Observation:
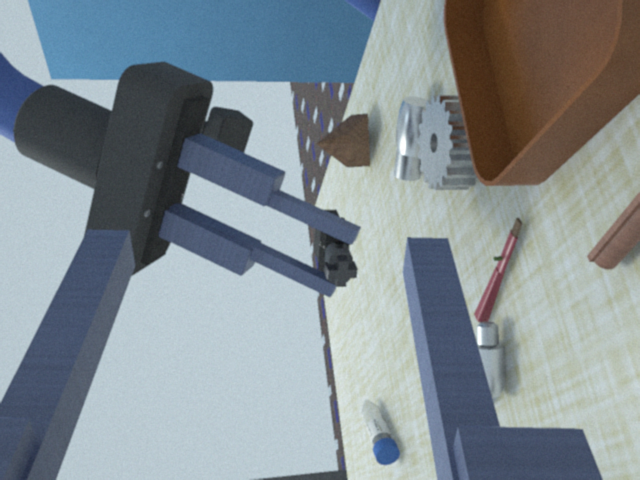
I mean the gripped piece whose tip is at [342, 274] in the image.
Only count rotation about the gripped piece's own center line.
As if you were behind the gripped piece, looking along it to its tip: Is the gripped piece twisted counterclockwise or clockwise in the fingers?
Clockwise

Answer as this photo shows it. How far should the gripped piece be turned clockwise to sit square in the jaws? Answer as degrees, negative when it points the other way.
16.1
